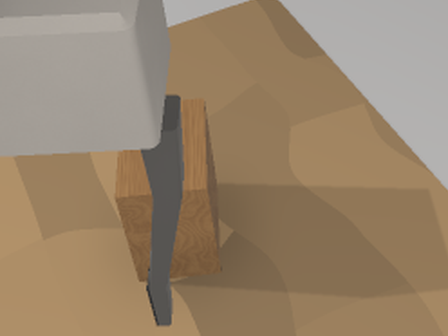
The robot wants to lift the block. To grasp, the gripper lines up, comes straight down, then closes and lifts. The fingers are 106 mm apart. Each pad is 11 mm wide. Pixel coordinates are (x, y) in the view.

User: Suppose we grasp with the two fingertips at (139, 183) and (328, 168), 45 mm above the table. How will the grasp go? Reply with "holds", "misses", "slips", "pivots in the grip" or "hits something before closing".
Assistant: hits something before closing
